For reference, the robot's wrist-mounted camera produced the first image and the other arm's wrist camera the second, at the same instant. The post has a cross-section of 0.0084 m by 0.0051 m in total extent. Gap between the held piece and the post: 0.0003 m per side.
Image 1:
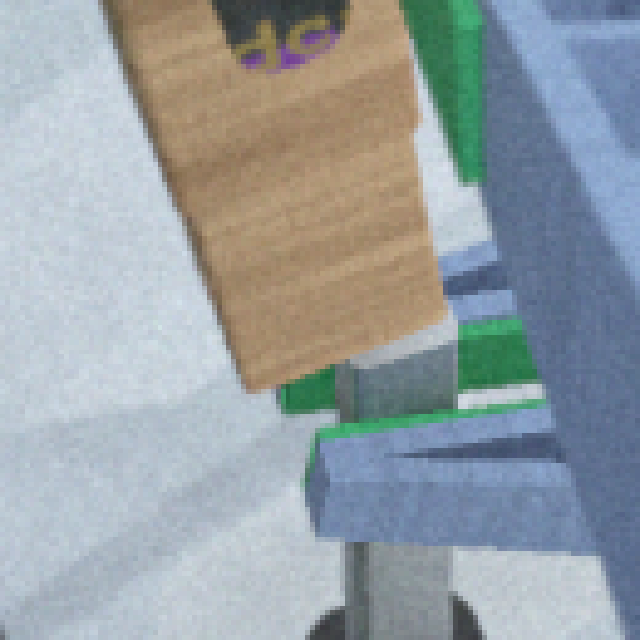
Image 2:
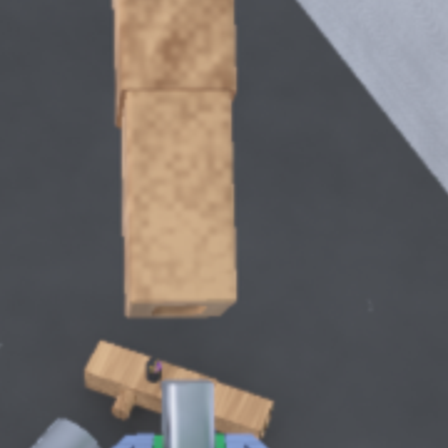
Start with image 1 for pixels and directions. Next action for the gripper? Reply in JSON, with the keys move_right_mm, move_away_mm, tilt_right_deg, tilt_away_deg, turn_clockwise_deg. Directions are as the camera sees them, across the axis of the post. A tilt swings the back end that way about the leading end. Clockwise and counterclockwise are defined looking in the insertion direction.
{"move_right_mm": 5.2, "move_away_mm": 2.1, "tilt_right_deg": 6, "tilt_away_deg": 1, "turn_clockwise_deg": -1}
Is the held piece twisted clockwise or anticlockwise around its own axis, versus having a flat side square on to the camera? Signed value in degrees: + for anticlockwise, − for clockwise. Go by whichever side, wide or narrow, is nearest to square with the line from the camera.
8
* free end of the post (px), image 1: [395, 325]
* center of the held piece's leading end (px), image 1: [319, 290]
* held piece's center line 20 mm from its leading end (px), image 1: [276, 124]
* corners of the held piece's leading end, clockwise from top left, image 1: [193, 262], [388, 187], [451, 320], [247, 400]
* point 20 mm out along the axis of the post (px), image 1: [394, 160]
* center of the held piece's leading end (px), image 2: [178, 310]
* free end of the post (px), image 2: [186, 381]
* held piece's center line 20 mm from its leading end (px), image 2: [174, 136]
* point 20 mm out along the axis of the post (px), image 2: [181, 196]
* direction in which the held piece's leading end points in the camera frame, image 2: [0.02, 1.00, -0.08]
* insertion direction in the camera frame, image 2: [0.03, 1.00, 0.03]
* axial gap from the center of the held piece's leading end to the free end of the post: 8 mm
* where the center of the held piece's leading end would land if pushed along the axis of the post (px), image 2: [180, 378]
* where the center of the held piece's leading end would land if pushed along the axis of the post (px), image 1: [322, 350]
